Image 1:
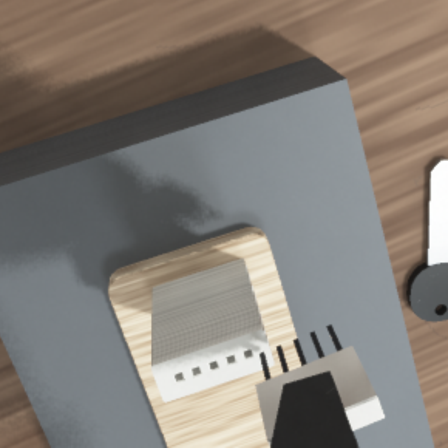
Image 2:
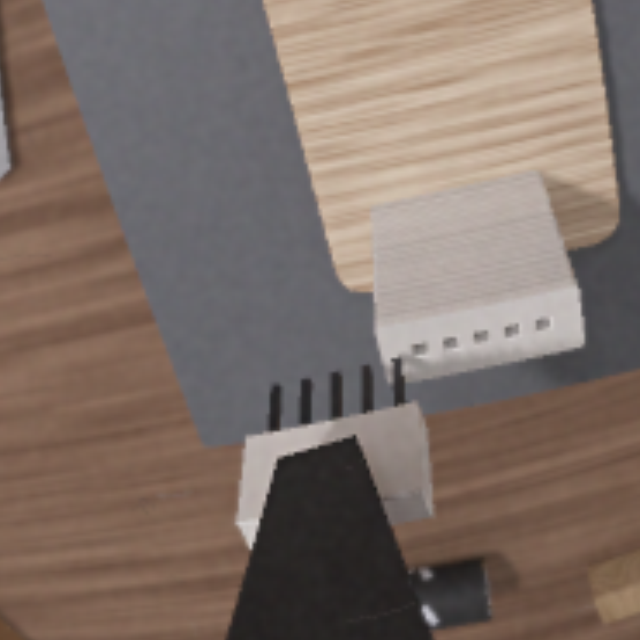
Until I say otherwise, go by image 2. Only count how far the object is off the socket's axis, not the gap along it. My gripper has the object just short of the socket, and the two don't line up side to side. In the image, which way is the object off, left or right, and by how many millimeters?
Left, 16.5 mm
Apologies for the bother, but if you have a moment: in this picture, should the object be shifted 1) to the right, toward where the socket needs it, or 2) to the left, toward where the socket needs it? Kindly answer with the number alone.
1
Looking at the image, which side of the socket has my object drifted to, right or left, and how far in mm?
Left, 16.5 mm
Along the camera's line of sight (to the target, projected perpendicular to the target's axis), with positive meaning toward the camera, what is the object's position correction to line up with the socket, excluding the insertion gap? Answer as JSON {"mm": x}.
{"mm": 2.3}
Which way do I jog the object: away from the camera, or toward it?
toward
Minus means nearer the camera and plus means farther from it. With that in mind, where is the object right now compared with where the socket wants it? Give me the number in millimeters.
+2.3 mm
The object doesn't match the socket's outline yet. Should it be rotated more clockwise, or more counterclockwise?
It should be rotated more clockwise.
